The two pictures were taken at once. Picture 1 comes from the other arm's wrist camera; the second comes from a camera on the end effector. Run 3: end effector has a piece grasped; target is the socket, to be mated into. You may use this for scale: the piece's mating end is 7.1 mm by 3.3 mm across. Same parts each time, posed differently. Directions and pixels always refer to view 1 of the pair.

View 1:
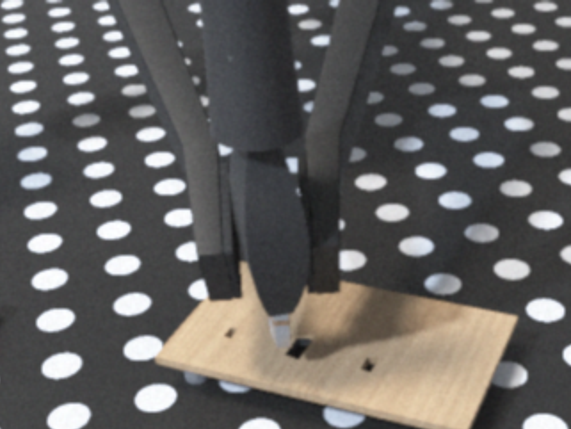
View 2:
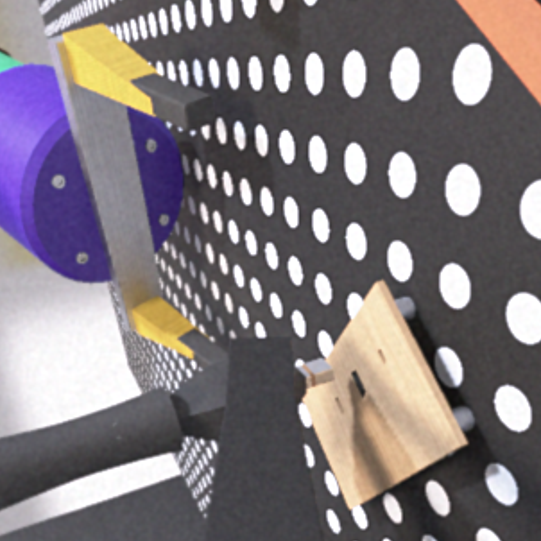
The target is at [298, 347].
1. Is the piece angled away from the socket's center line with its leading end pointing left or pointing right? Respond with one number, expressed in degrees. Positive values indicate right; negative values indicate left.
0

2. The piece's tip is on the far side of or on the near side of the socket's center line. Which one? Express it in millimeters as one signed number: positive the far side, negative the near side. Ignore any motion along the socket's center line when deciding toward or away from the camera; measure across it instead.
-5.0

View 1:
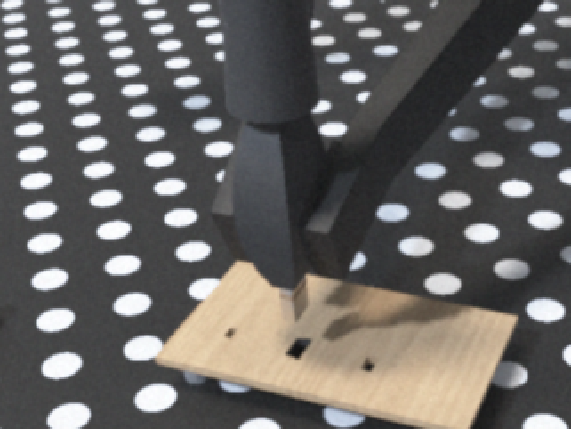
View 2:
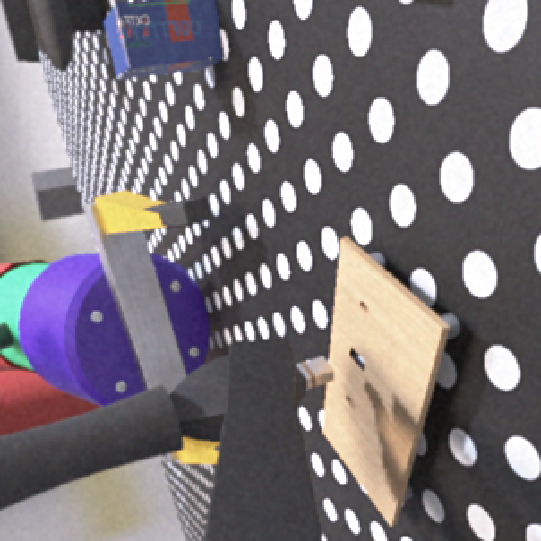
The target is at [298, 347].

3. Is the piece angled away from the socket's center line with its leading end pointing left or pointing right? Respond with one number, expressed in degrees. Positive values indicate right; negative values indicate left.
0

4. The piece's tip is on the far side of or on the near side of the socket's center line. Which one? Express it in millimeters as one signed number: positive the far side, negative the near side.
0.0

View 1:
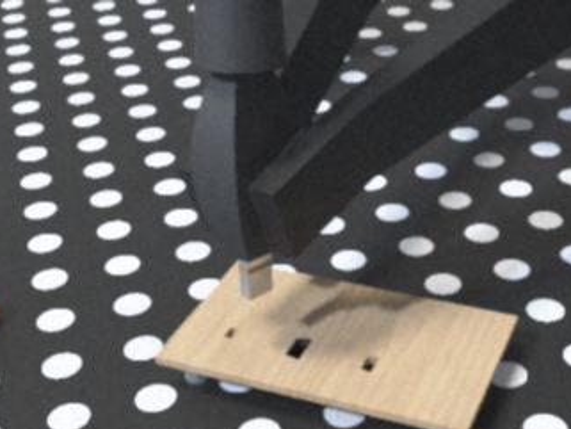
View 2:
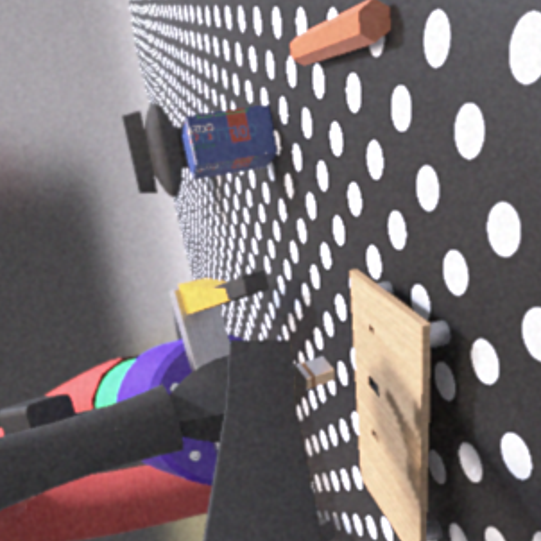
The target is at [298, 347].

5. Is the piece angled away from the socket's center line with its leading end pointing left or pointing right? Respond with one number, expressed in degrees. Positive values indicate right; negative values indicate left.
-4

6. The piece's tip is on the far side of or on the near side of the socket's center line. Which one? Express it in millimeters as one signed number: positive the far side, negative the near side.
3.4

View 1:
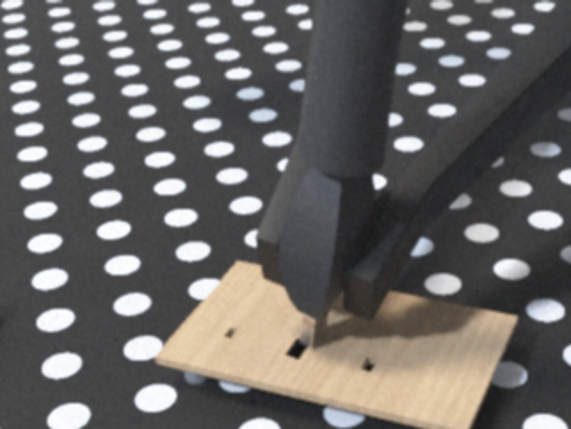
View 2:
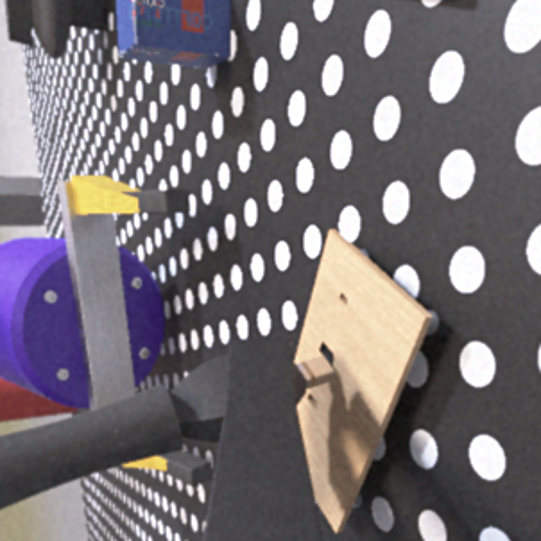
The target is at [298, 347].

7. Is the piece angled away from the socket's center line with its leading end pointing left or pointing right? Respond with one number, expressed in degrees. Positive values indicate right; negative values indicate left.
-11

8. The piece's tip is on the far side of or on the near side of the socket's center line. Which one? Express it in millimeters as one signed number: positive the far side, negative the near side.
2.0

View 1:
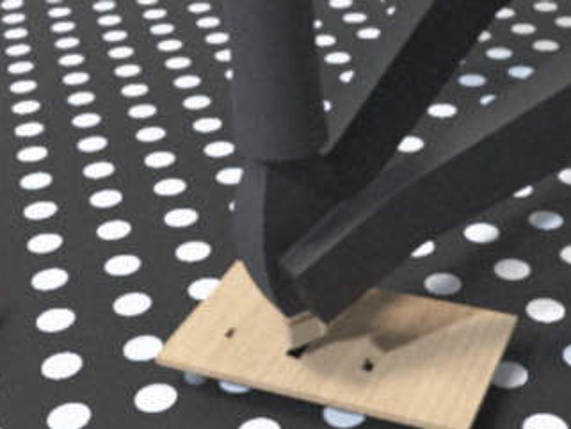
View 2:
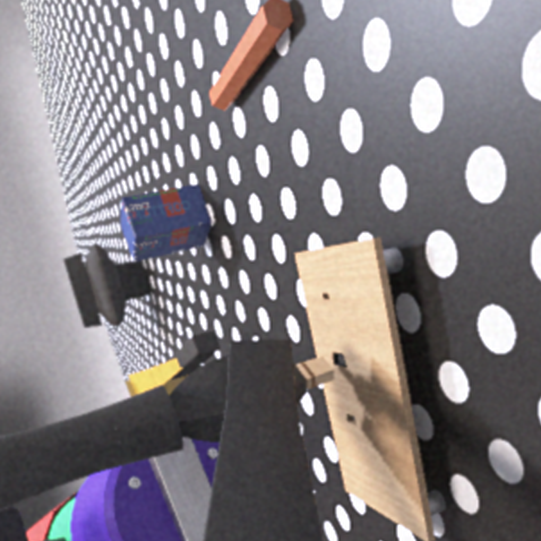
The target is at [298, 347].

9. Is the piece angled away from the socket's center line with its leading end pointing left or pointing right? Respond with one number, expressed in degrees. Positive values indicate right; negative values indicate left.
0

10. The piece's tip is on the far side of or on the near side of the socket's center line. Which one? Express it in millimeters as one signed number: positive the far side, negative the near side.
-1.4

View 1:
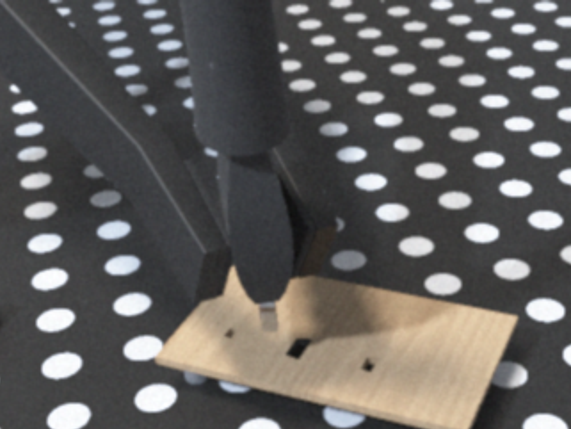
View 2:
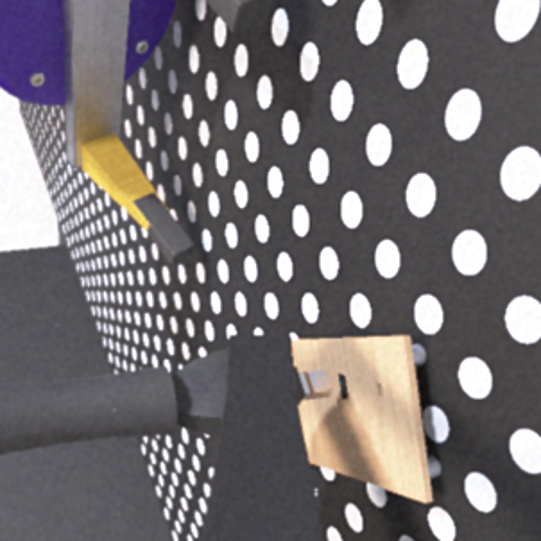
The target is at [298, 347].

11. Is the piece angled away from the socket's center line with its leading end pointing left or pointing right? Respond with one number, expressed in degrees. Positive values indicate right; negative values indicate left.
0

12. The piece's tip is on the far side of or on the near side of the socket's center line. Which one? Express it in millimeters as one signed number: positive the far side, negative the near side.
-0.4
